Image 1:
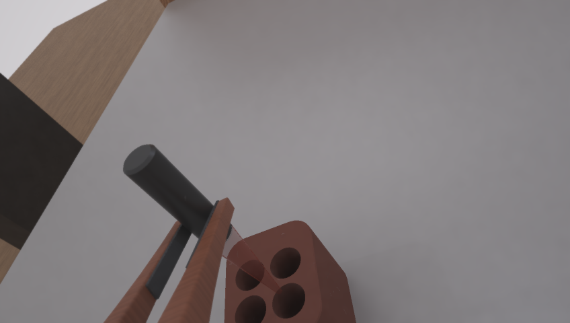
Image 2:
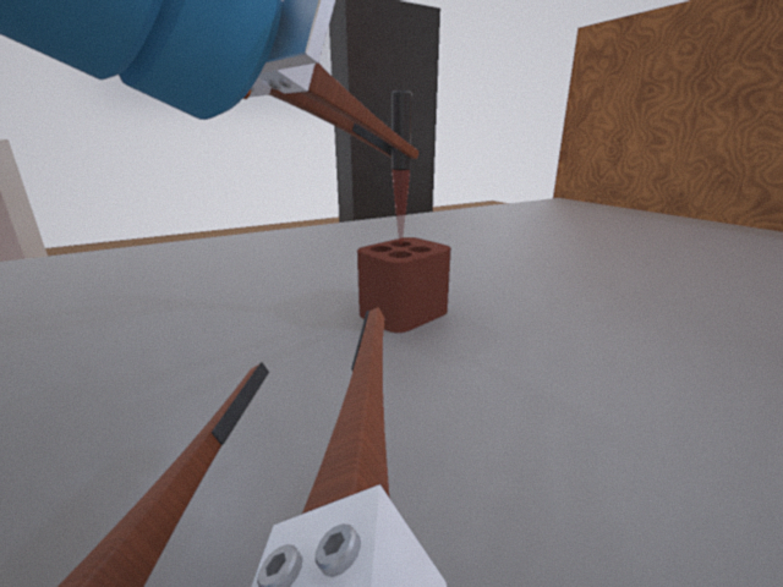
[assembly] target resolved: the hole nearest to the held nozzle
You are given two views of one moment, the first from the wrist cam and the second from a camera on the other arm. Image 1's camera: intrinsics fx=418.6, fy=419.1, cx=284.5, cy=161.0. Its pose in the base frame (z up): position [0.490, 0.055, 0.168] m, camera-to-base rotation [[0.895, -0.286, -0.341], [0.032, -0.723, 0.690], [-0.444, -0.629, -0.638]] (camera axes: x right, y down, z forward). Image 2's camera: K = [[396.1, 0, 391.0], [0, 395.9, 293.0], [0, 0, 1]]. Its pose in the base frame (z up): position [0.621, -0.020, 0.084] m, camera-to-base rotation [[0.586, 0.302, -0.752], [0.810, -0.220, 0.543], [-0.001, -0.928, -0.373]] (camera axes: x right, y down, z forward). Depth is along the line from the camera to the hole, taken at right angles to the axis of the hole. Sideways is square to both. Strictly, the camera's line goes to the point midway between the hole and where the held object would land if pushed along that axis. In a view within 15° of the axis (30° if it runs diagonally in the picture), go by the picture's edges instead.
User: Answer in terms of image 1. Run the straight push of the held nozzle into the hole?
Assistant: Yes. It's lined up and straight, so slide it straight in.
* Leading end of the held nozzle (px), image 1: x=279, y=291
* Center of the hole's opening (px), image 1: x=288, y=300
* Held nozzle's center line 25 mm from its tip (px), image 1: x=251, y=265
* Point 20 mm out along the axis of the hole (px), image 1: x=267, y=280
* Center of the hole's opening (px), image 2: x=400, y=254
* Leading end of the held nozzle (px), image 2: x=400, y=244
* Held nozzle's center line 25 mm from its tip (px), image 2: x=400, y=207
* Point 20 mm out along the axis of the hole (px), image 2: x=400, y=226
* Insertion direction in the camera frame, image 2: [0.00, 0.93, 0.37]
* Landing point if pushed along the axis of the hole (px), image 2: x=400, y=253
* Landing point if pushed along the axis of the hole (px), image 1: x=286, y=298
